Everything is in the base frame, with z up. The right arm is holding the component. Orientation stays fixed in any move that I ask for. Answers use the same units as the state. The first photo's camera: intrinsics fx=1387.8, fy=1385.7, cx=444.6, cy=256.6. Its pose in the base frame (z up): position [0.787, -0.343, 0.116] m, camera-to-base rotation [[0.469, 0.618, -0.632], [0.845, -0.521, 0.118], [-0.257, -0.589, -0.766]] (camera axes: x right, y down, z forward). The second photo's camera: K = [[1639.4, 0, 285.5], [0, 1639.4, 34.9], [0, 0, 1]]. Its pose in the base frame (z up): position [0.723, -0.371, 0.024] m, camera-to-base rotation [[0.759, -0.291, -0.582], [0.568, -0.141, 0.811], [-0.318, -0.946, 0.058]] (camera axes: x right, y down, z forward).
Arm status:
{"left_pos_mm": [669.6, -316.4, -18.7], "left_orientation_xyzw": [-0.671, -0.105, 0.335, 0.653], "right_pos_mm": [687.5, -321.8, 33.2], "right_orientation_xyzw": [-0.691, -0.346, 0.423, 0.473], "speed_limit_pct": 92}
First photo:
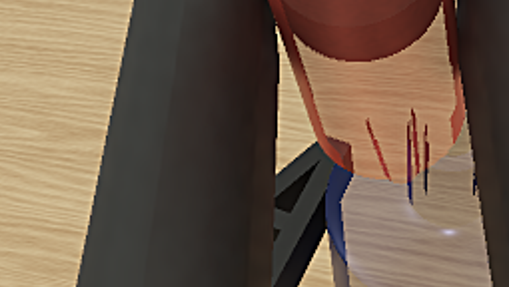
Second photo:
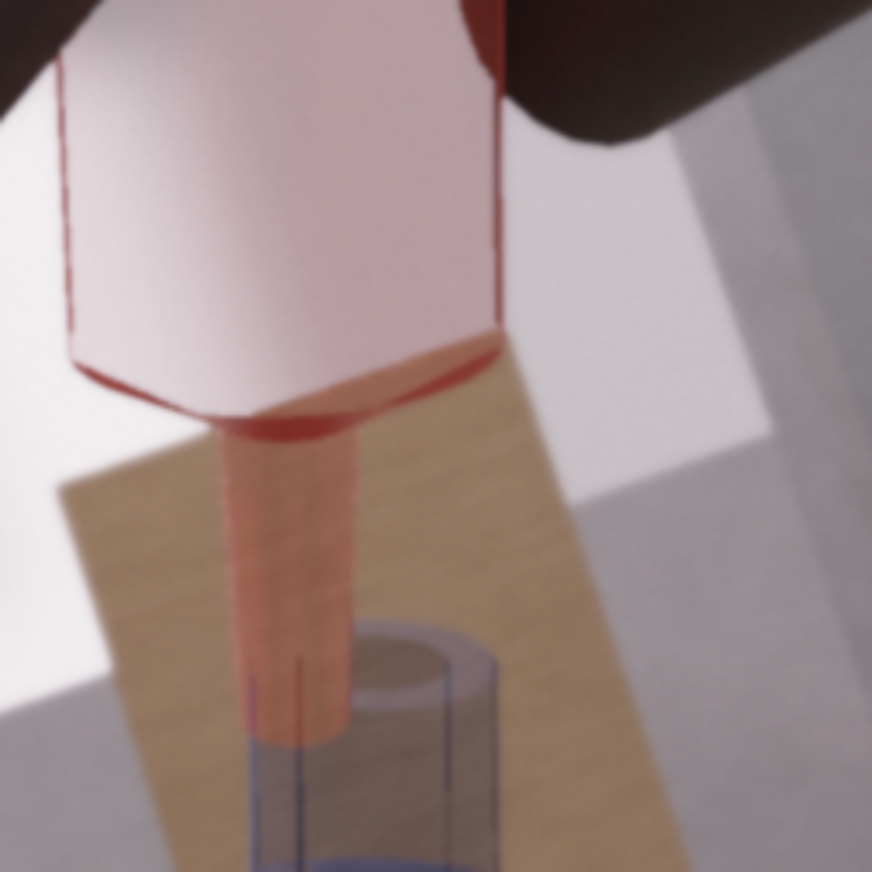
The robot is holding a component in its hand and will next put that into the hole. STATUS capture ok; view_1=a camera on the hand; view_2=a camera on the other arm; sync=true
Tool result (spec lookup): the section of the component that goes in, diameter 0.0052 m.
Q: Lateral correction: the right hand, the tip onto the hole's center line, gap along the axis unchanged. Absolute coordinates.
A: [686.0, -314.4, 32.5]
